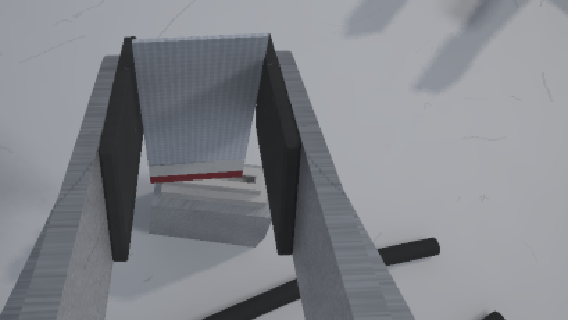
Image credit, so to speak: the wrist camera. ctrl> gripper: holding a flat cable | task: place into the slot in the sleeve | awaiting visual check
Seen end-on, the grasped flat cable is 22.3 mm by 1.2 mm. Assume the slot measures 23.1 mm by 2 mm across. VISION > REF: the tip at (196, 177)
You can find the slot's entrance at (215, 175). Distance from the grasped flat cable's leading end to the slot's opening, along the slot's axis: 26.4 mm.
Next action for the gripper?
Swing the flat cable's rear end 6° toward the viewer, pivoting on its tip. Twist it 11° clockwise, as seen from its rear end. Move the flat cable 5.1 mm to the right and 8.7 mm away from the viewer. Then push it straight in.
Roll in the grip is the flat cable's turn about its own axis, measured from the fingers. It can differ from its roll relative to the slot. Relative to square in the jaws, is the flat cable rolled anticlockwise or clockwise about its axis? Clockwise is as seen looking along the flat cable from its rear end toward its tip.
Anticlockwise
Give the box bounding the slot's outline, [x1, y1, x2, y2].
[175, 168, 255, 183]
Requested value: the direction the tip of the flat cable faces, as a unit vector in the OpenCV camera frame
[-0.04, 0.59, 0.81]
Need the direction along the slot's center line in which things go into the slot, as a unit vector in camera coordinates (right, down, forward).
[-0.02, 0.50, 0.87]
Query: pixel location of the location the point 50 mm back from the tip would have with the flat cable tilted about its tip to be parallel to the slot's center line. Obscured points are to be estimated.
(191, 89)
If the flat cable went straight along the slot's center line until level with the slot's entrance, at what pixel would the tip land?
(197, 205)
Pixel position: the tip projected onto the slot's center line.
(217, 144)
